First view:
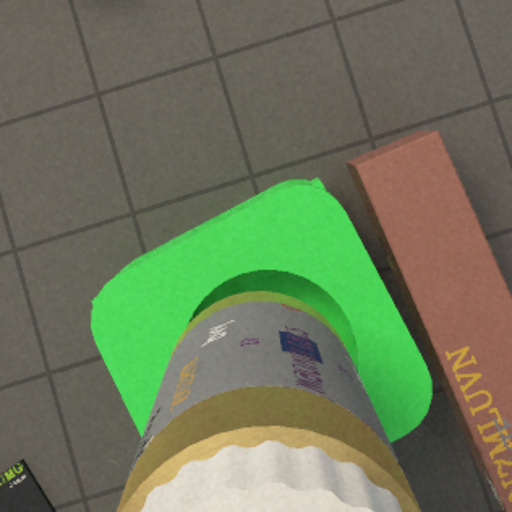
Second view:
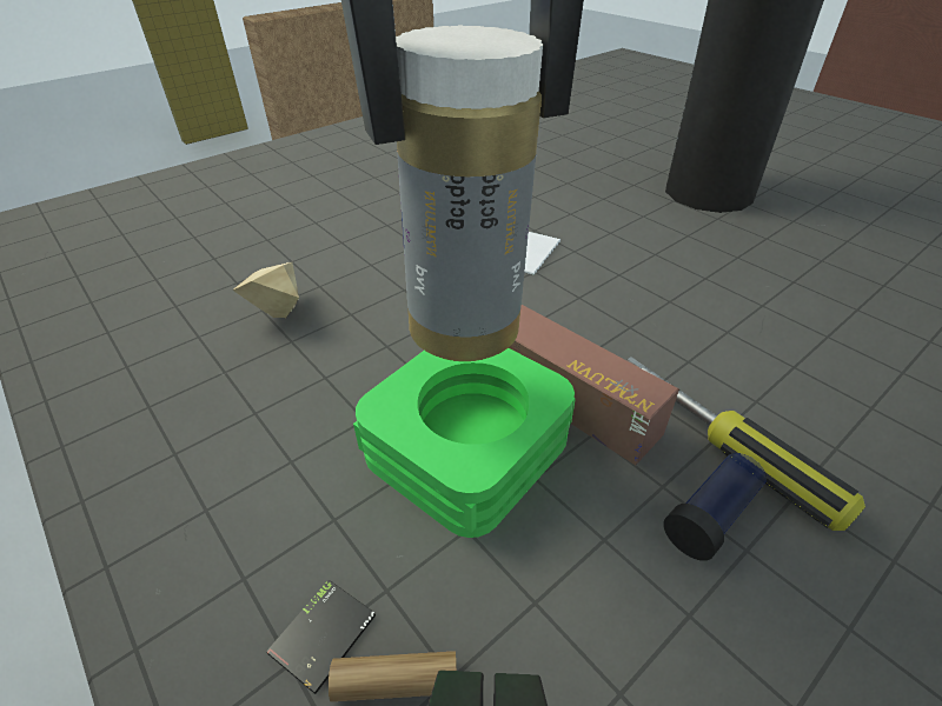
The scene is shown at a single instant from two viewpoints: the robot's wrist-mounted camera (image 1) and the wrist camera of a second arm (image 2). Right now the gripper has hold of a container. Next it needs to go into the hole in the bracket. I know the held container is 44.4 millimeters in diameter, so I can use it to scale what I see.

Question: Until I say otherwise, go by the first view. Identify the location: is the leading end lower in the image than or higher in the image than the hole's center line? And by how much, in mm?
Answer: higher, 4.7 mm

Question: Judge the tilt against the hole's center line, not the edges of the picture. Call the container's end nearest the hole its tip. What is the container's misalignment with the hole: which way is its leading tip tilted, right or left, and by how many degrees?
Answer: Left, 2 degrees

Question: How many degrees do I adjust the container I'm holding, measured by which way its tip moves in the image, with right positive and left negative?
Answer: 2°
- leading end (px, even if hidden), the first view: (260, 385)
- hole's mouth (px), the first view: (269, 360)
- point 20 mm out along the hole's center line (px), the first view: (268, 381)
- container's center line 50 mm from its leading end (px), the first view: (264, 474)
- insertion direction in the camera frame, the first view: [0.04, 0.08, 1.00]
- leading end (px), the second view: (464, 328)
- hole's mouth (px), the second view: (473, 400)
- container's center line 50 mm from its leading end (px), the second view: (465, 216)
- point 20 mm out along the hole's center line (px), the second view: (473, 367)
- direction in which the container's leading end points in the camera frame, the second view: [-0.02, 0.75, 0.66]
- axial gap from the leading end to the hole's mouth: 38.5 mm
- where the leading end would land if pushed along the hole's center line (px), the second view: (465, 394)
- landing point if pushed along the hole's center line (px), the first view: (262, 343)
